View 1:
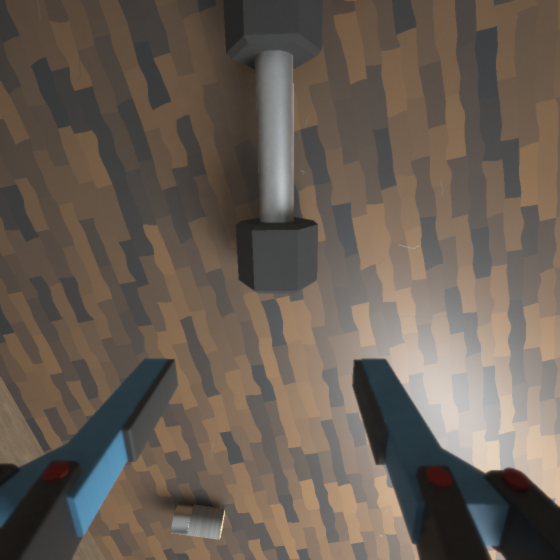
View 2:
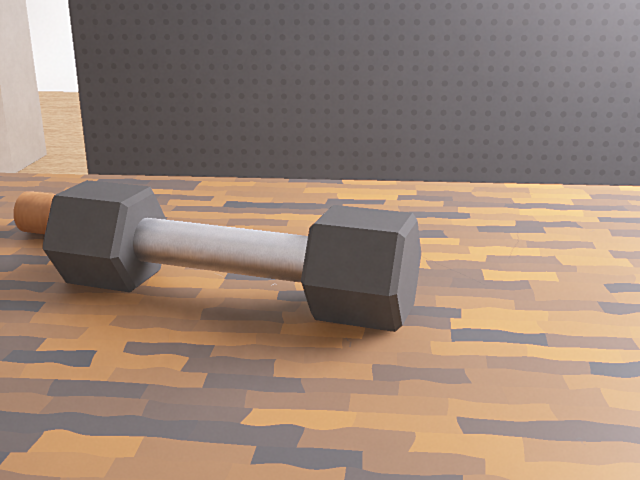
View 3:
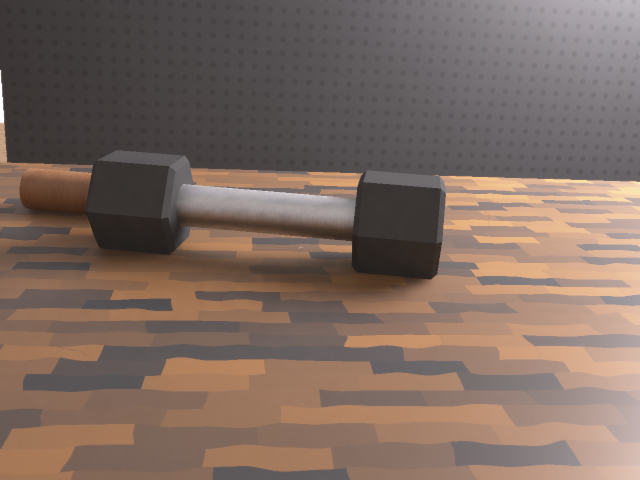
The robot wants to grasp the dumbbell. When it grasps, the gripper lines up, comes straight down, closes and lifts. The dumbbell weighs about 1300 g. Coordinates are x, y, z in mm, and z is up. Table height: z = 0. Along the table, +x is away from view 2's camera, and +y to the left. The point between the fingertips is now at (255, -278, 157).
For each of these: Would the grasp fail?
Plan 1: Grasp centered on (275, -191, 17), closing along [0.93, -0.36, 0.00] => No
